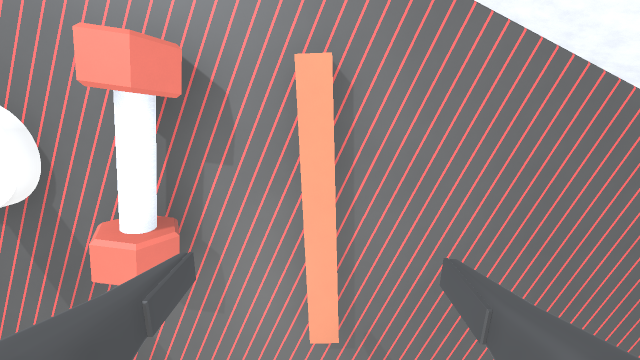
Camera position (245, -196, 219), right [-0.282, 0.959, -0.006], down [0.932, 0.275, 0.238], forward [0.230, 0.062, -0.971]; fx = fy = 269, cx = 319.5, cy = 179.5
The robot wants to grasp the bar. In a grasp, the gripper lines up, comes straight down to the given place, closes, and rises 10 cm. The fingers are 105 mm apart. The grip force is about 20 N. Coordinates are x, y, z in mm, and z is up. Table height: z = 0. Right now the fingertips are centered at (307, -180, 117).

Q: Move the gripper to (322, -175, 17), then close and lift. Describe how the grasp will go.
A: It's held firmly, and lifts cleanly.
